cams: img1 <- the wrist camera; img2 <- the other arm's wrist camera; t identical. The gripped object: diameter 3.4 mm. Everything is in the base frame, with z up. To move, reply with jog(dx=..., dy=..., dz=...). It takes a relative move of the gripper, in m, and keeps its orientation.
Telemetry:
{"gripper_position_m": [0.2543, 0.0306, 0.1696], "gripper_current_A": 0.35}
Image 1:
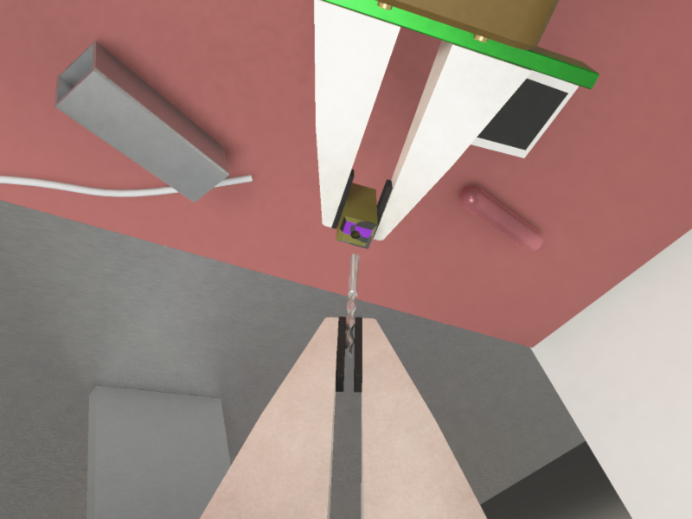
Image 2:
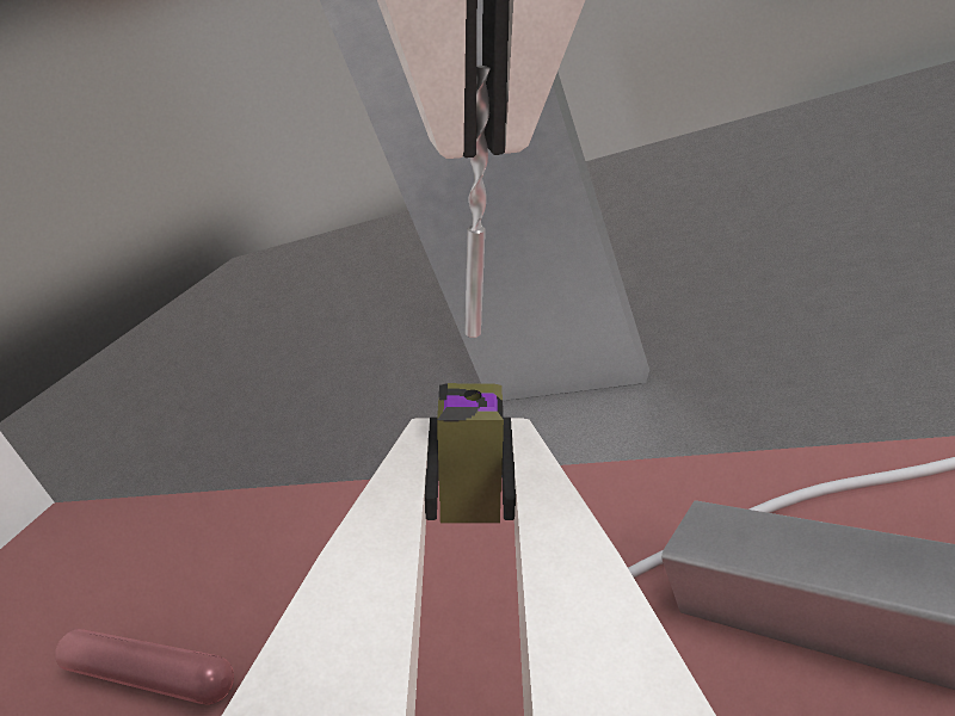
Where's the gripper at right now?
[0.2543, 0.0306, 0.1696]
